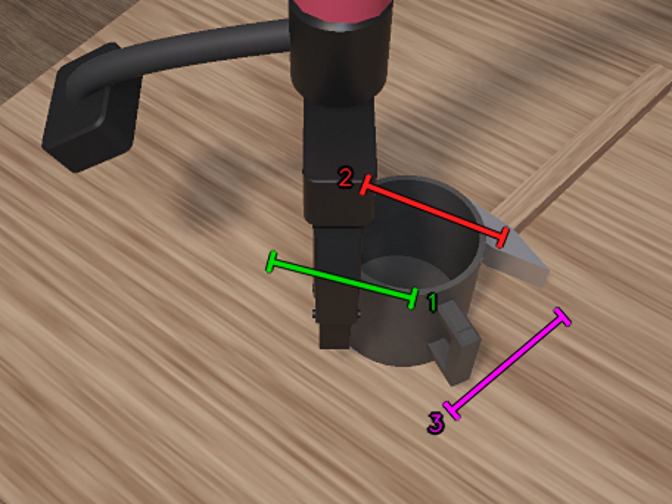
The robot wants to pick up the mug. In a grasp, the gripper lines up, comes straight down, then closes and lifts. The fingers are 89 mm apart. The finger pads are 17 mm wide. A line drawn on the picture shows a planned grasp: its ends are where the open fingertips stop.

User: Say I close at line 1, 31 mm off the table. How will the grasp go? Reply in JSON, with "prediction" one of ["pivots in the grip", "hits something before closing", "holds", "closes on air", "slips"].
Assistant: {"prediction": "holds"}
